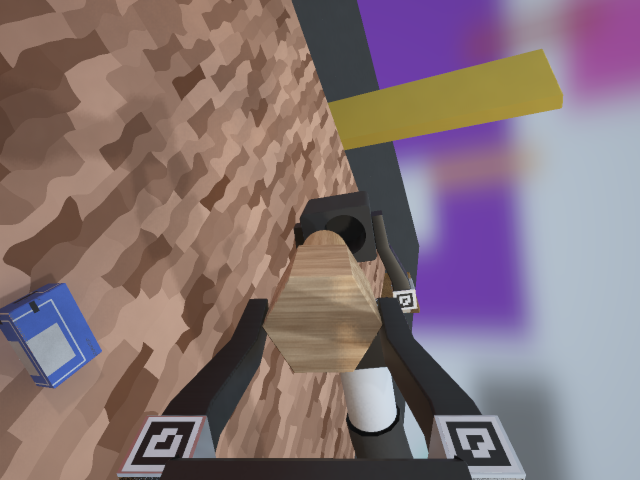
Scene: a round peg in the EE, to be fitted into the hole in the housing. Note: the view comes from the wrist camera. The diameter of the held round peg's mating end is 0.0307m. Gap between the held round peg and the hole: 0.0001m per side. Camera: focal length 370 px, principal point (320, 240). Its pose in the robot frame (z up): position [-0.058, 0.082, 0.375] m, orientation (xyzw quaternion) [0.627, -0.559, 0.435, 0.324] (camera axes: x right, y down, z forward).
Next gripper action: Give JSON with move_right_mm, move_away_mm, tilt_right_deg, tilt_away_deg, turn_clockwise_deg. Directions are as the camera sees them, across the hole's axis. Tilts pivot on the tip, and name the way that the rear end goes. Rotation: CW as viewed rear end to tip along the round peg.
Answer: {"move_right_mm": 11.9, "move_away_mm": -8.3, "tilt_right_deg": -3, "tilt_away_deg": 8, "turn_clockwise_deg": 0}

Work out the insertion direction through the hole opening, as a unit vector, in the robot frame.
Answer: [0.51, -0.81, -0.27]

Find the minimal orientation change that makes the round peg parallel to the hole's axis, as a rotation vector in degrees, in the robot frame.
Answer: [-4, -4, 6]

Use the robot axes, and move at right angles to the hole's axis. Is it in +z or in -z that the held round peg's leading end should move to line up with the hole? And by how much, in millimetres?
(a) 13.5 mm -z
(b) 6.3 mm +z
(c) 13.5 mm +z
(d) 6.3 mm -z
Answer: c

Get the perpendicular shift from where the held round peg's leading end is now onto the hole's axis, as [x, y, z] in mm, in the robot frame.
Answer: [4.9, -1.4, 13.5]
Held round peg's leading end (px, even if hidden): (324, 251)
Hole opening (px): (344, 235)
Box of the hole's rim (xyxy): [322, 215, 365, 255]
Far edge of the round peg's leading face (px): (321, 269)
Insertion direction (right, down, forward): [0.10, -0.35, 0.93]
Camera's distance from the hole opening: 26.5 cm
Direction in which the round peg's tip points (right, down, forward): [0.02, -0.23, 0.97]
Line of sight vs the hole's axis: 20°
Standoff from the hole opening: 14.9 mm
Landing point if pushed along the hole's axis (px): (326, 243)
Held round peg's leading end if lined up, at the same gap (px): (343, 243)
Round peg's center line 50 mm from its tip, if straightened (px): (316, 285)
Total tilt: 8°
